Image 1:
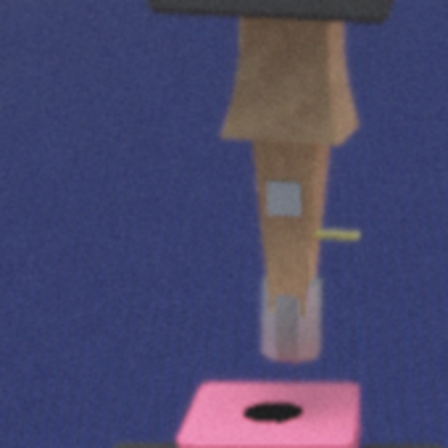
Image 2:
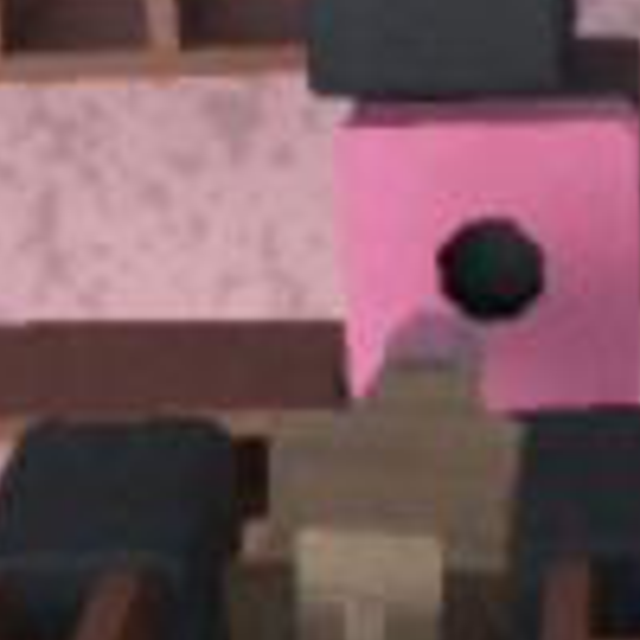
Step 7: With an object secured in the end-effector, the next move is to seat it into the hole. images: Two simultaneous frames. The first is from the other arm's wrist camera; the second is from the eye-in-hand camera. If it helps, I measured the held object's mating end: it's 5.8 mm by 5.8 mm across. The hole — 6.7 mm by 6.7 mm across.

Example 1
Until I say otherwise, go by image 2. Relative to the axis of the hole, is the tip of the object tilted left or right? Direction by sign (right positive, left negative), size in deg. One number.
-2

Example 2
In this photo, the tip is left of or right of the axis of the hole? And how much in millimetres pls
1.9 mm left

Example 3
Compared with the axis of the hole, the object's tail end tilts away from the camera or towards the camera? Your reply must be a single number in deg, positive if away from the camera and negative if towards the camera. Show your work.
Tip at (435, 353)
30 mm back along its center line: (396, 572)
If it were straight, that would be at (378, 549)
The difference has a component of 18.0 px away from the camera
At about 17.94 px/mm, that's 18.0 / 17.94 = 1.0 mm
Its tail end leans asin(1.0 / 30) = 2° that way, so its tip points towards the camera
Final answer: +2

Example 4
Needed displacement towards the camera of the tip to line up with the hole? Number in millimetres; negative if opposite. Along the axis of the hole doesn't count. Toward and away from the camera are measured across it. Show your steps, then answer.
Image 2: tip at (435, 353), hole at (490, 270)
Image 1: tip at (291, 353), hole at (272, 412)
Let g be the gap along the axis, d the offset away from image 2's camera, and s the offset to the right in image 2
s ≈ -1.9 mm
In image 2 it looks 5.6 mm out along the axis: 0.31 g + 0.95 d + 0.02 s = 5.6
In image 1 it looks 6.1 mm out along the axis: 0.93 g - 0.15 d + 0.33 s = 6.1
Solving: g = 7.8 mm, d = 3.4 mm
Final answer: +3.4
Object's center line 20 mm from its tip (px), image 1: (292, 159)
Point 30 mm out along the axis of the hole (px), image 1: (259, 133)
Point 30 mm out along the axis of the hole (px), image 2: (445, 444)
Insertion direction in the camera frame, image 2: [0.03, -0.40, 0.92]
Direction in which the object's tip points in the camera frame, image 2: [0.00, -0.44, 0.90]
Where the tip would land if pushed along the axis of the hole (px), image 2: (447, 312)
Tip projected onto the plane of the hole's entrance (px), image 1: (294, 421)

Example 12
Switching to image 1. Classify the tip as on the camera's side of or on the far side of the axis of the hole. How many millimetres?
3.1 mm to the camera's side

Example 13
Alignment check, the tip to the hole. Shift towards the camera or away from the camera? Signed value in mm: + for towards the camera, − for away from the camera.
-3.1
